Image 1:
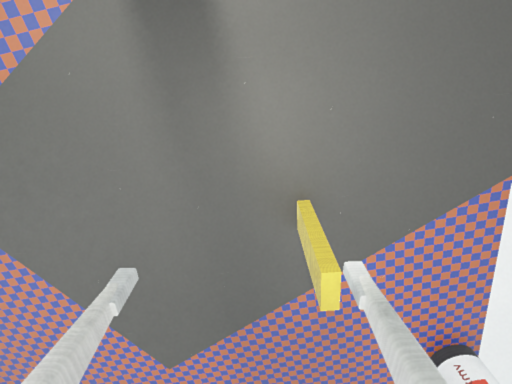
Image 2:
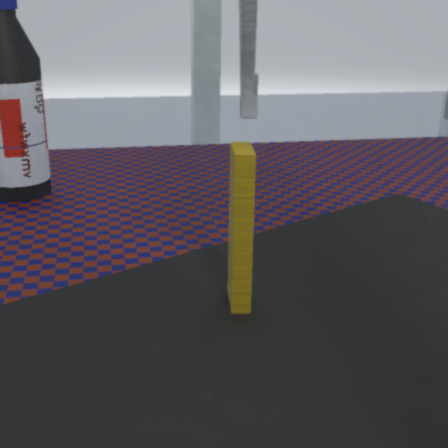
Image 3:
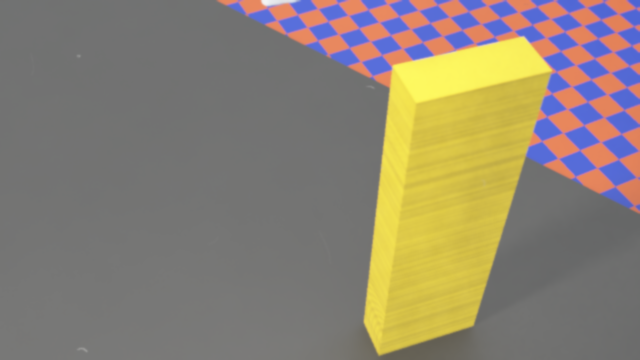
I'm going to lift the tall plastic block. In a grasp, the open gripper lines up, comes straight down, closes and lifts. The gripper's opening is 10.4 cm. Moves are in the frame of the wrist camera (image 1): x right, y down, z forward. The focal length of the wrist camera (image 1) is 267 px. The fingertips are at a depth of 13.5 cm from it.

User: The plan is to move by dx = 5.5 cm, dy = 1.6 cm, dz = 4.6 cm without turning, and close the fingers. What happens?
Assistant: It's held firmly, and lifts cleanly.
